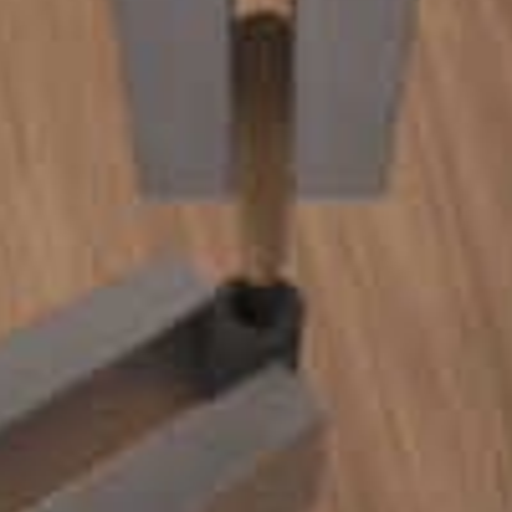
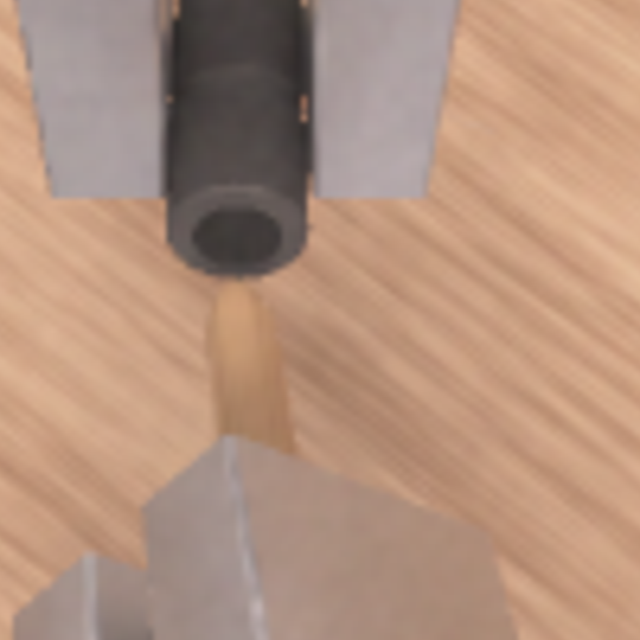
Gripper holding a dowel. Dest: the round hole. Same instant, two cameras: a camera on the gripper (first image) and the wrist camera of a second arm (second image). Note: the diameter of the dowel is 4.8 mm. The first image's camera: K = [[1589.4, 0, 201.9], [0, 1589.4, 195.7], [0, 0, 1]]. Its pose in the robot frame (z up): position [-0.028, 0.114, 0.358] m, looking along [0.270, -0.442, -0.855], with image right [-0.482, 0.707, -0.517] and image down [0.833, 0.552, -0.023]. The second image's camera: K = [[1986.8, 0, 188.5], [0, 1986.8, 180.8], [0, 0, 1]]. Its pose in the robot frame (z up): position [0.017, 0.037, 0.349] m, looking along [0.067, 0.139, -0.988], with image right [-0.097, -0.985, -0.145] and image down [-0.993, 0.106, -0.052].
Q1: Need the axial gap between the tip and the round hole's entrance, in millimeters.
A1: 5.2 mm
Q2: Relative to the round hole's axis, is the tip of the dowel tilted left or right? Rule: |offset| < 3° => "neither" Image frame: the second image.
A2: Left
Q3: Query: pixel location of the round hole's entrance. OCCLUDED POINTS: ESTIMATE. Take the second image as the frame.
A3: (237, 237)
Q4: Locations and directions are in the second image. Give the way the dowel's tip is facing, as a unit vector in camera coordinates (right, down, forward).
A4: [-0.08, -0.72, 0.69]
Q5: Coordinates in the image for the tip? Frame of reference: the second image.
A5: (237, 297)
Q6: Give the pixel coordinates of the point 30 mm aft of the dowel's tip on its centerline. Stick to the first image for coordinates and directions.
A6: (262, 35)
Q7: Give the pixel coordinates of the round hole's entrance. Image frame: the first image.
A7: (258, 305)
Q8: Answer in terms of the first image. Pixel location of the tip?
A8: (262, 274)
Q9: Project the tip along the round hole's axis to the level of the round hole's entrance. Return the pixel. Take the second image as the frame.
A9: (237, 237)
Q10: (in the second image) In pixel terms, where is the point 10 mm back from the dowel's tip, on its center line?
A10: (253, 421)
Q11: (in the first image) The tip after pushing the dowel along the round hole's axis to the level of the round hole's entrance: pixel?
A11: (258, 305)
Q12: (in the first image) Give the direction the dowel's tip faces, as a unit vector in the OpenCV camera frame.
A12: [0.03, 0.71, 0.70]
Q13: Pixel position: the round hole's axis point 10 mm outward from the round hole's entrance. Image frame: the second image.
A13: (236, 355)
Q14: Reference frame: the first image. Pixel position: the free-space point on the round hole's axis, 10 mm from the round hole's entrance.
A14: (265, 243)
